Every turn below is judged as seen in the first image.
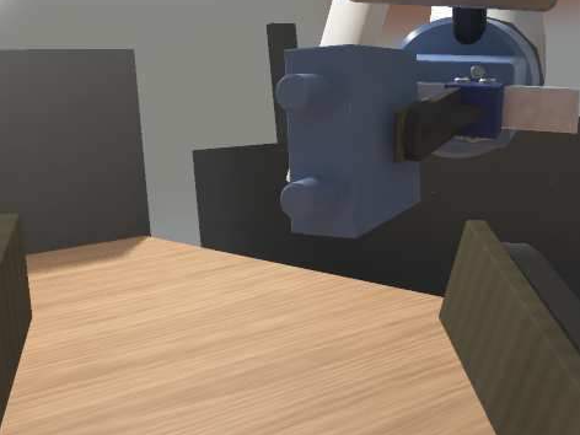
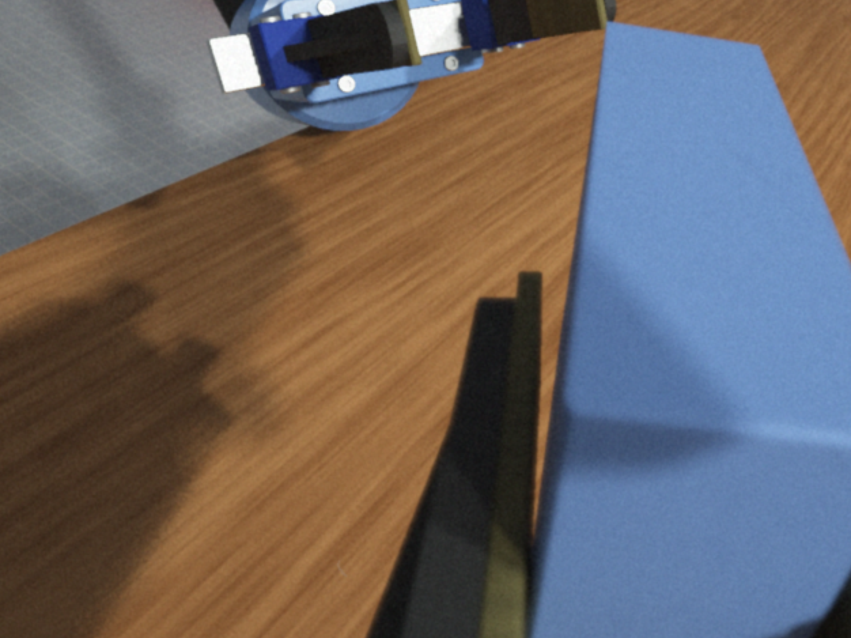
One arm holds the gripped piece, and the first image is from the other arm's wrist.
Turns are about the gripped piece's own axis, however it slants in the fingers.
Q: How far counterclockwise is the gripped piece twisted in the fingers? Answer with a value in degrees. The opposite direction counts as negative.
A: +5
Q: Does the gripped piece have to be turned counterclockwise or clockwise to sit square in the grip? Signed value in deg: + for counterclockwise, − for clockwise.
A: -5
